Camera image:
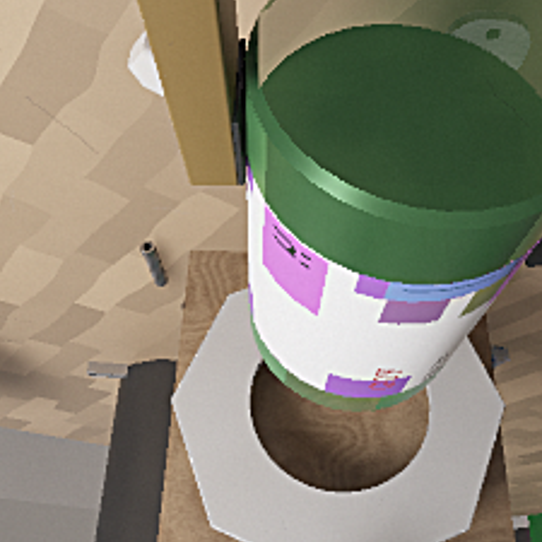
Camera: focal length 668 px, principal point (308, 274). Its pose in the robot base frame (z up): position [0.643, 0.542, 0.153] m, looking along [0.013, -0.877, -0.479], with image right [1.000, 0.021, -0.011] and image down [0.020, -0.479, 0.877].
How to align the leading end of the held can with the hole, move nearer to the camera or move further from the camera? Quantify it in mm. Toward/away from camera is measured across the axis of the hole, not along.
Nearer, 14 mm
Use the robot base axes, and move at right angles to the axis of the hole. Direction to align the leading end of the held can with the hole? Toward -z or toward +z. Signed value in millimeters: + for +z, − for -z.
14
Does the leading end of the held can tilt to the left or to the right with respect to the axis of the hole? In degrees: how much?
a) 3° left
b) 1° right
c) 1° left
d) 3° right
a
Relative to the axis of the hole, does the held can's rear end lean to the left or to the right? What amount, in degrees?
Right, 3°
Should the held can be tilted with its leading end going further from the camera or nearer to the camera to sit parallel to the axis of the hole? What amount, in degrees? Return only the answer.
Nearer, 1°
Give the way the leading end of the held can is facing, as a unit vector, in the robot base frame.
[-0.05, -1.00, -0.03]
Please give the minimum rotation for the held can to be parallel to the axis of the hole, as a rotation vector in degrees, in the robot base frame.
[-2, 0, 3]
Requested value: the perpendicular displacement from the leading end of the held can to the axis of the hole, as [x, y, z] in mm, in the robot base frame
[-0.9, 0.0, 13.6]
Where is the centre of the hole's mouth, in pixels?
(340, 398)
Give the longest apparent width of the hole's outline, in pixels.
183 px
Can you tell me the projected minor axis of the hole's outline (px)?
174 px
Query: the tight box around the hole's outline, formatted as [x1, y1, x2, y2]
[249, 316, 431, 491]
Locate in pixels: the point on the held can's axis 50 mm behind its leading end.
(377, 234)
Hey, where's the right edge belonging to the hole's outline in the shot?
(431, 417)
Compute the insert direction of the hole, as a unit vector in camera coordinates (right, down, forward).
[-0.02, 0.48, 0.88]
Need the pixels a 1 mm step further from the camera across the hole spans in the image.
2.6
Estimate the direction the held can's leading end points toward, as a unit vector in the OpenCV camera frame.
[-0.07, 0.45, 0.89]
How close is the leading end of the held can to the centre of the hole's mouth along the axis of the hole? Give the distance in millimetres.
Unclear at this size: roughly 23 to 49 mm. A closer look would settle it.
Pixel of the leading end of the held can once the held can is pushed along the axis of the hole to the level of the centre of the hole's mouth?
(342, 364)
